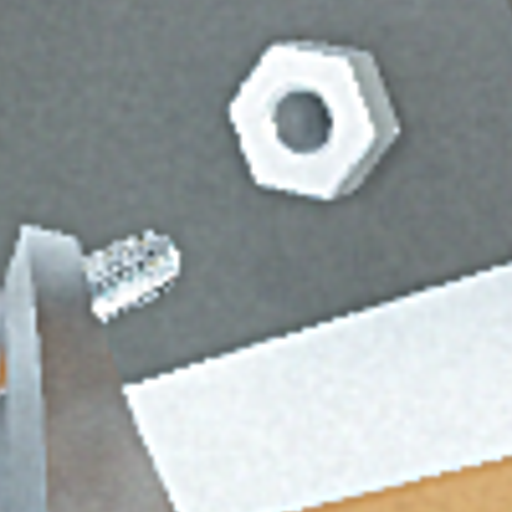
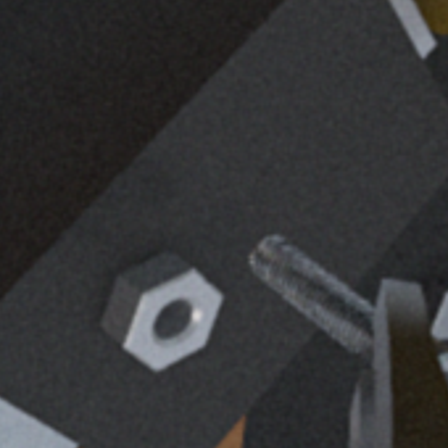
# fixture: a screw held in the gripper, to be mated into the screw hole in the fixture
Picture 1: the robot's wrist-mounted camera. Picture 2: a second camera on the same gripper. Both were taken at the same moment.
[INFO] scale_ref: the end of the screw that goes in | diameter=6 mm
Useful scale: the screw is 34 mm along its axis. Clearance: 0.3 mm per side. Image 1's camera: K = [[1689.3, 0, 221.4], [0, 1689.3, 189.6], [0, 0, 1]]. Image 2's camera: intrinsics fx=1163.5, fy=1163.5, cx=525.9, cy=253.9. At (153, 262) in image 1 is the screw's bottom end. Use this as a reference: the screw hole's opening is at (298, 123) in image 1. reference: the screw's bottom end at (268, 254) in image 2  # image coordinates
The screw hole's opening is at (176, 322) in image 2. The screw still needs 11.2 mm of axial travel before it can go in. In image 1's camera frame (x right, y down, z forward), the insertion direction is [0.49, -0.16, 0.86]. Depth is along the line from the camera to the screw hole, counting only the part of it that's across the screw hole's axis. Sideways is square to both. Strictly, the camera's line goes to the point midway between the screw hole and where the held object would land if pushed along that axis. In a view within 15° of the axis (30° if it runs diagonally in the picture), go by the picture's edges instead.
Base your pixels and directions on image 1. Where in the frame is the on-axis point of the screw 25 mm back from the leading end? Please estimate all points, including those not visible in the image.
(9, 327)
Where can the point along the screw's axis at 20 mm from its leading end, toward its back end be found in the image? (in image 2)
(362, 329)
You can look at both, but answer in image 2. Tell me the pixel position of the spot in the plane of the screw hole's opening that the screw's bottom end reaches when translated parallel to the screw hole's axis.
(217, 218)
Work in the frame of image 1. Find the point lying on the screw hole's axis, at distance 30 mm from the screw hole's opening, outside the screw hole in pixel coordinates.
(133, 170)
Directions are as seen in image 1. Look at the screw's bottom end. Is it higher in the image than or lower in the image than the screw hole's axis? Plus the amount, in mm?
Lower, 8 mm
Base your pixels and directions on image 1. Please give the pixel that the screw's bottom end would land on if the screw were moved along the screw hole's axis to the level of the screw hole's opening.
(211, 240)
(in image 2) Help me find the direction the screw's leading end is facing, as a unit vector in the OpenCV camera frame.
[-0.70, -0.46, 0.54]
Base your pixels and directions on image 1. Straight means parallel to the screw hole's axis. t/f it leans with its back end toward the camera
true
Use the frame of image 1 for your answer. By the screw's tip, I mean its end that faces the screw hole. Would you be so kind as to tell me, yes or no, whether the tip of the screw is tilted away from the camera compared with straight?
Yes
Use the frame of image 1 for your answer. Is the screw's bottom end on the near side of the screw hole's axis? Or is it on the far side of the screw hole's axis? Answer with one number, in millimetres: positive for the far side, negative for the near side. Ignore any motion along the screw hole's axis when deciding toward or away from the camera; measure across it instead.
+14
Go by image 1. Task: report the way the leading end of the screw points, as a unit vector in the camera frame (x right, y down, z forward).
[0.44, -0.18, 0.88]
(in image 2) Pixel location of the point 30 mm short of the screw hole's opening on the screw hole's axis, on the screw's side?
(315, 433)
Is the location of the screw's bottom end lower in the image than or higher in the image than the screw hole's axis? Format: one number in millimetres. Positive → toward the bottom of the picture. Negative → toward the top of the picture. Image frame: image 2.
-15
